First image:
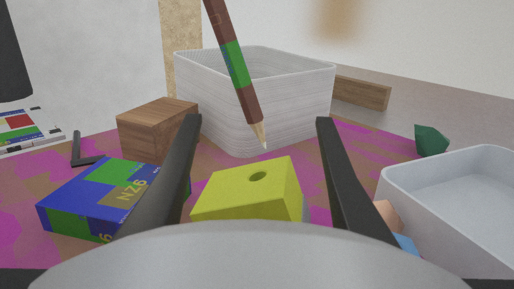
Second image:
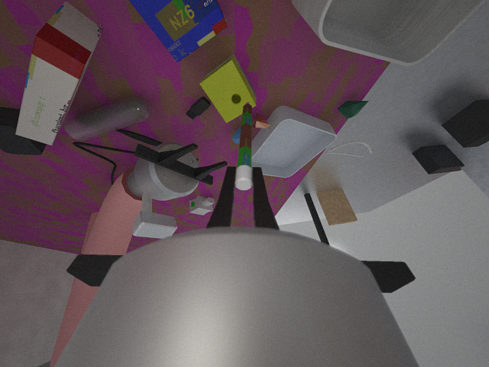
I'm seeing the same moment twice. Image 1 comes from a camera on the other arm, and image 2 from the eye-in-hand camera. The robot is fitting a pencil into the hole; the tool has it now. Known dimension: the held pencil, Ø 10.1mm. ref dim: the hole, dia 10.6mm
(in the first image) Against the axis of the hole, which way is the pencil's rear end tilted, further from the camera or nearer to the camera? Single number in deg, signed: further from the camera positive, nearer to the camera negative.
-2
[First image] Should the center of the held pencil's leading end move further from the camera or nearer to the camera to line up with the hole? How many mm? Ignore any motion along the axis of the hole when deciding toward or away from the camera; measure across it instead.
Nearer, 9.1 mm
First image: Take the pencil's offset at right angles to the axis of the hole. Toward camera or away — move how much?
9.1 mm toward the camera.
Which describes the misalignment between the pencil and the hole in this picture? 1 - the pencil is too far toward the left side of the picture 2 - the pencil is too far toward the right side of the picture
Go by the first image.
2
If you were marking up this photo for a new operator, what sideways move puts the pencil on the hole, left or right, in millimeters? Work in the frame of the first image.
Left, 10.1 mm
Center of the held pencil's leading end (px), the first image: (265, 148)
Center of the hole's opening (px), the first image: (257, 175)
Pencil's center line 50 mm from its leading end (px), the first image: (236, 66)
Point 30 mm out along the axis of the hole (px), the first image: (238, 128)
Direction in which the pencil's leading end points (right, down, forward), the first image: [0.31, 0.86, 0.40]
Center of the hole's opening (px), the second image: (236, 99)
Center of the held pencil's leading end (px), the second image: (247, 101)
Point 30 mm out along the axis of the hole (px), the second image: (234, 108)
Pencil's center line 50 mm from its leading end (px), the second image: (246, 121)
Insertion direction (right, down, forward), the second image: [0.02, -0.68, 0.74]
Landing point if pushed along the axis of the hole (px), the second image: (247, 99)
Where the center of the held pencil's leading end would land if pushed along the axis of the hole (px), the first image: (270, 162)
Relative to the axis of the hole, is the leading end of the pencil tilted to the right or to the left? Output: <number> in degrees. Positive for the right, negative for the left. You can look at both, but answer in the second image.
1
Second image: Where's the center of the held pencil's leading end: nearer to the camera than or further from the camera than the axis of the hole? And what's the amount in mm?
Nearer, 1.9 mm
